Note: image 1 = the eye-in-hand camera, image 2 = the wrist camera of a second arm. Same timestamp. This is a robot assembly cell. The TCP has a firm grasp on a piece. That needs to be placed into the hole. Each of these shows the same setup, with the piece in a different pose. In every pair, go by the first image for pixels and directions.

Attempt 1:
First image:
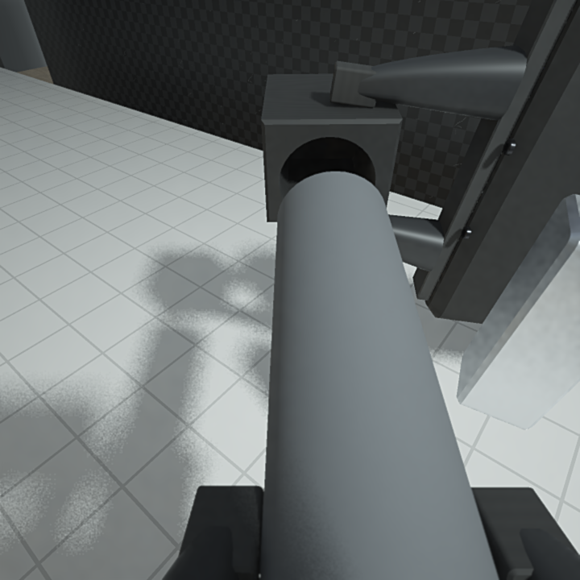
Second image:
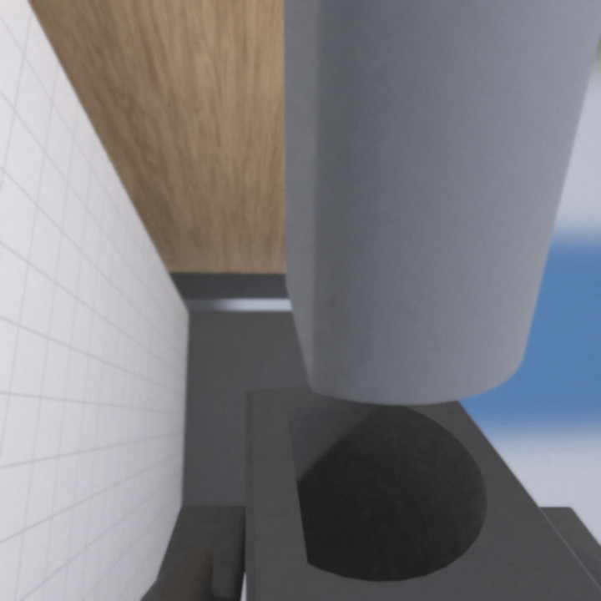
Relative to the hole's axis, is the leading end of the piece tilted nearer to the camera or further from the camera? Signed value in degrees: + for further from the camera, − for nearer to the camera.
0.0
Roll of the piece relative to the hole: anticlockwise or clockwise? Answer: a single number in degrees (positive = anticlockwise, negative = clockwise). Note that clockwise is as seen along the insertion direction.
0.0
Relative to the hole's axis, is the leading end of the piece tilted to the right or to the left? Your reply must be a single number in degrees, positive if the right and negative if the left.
0.0
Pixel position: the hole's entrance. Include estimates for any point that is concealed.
(326, 184)
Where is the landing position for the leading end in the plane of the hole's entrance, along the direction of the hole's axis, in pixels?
(326, 184)

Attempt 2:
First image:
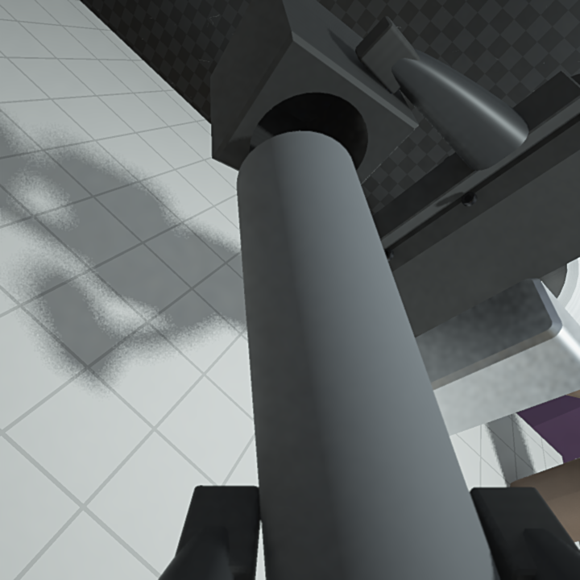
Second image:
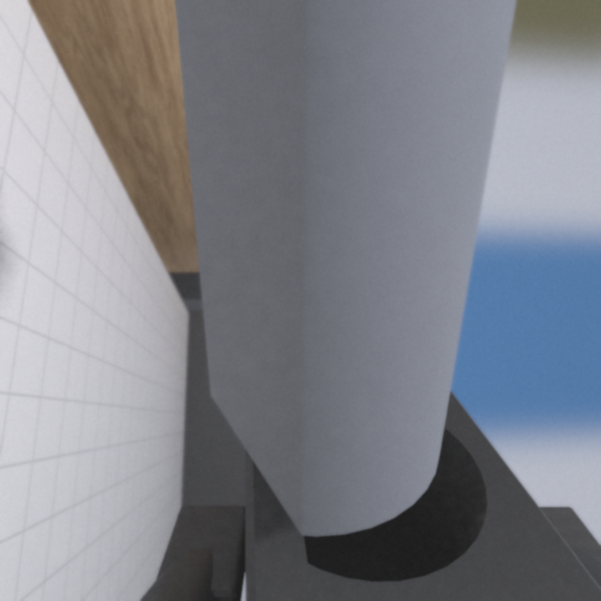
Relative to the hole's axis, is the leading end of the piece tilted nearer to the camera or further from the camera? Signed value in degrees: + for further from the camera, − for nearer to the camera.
0.0
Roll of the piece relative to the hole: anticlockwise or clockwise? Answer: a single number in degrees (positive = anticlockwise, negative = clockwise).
23.5
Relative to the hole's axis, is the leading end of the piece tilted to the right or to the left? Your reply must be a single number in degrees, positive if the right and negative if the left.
0.0
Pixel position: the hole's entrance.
(309, 150)
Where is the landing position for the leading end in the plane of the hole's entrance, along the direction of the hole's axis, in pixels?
(292, 168)
